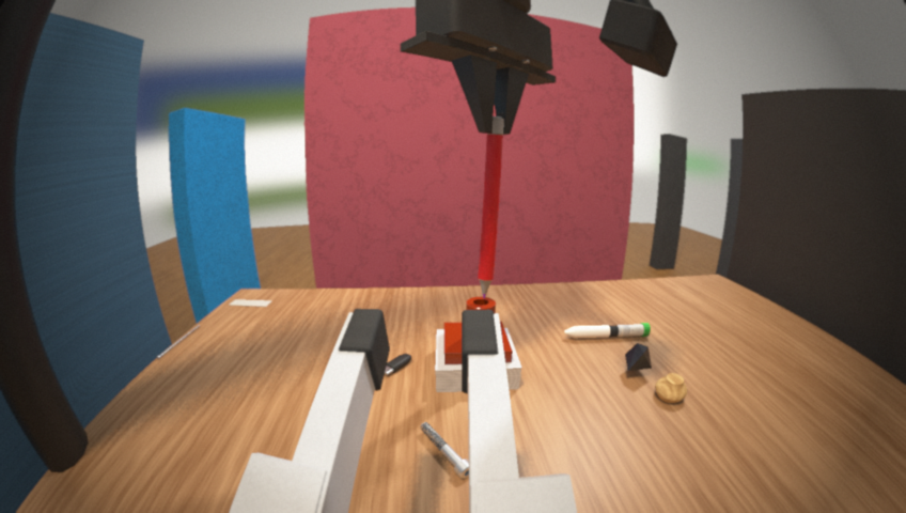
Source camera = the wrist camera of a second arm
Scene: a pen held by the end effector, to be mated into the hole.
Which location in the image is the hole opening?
(481, 302)

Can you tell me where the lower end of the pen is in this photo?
(484, 298)

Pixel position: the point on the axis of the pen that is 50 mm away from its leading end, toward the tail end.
(489, 224)

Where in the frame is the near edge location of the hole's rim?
(480, 305)

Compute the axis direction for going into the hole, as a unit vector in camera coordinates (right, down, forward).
[0.00, 0.96, 0.29]

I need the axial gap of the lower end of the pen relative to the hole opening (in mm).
2.5 mm

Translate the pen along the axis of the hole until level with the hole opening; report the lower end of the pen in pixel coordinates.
(483, 301)

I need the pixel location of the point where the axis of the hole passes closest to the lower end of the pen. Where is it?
(481, 298)

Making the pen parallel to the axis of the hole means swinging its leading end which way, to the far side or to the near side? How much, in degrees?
Far side, 3°

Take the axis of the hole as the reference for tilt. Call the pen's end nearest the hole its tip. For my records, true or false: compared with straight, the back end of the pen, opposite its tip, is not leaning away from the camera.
False
